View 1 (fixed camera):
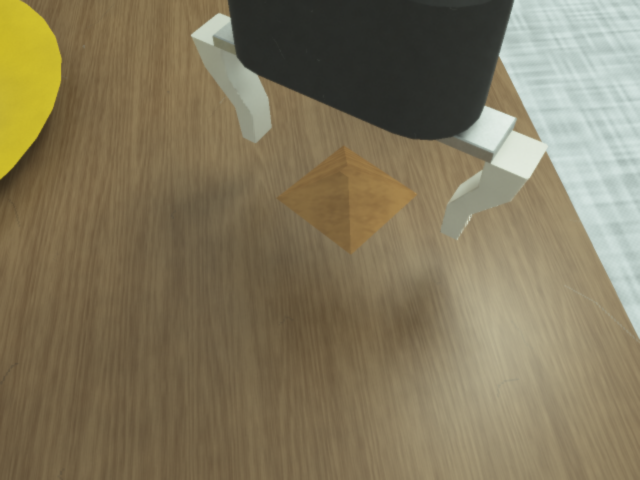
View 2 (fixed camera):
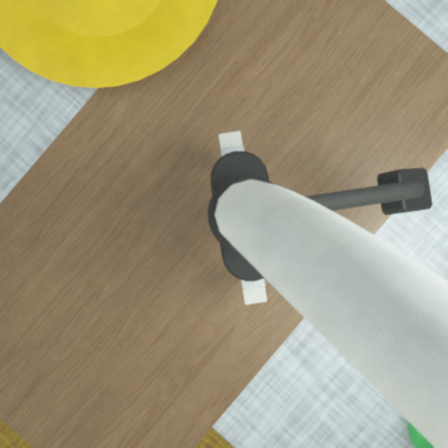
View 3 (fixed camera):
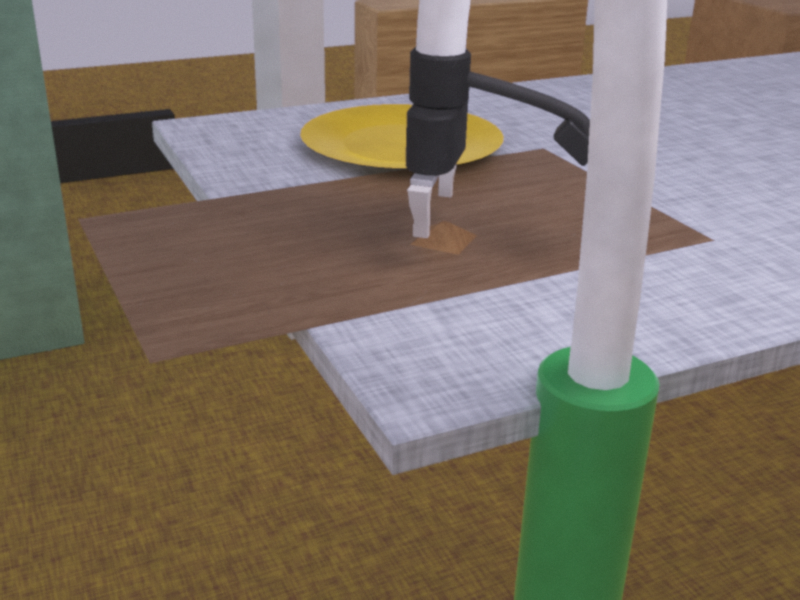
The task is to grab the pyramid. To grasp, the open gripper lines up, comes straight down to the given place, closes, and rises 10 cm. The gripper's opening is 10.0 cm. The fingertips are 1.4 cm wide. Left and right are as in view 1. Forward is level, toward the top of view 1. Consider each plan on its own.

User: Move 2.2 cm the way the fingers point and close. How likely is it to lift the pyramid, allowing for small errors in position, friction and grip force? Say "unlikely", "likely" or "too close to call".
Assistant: unlikely

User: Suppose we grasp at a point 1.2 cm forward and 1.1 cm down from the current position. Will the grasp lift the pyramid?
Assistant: No.

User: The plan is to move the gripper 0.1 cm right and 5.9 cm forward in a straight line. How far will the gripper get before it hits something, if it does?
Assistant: All the way
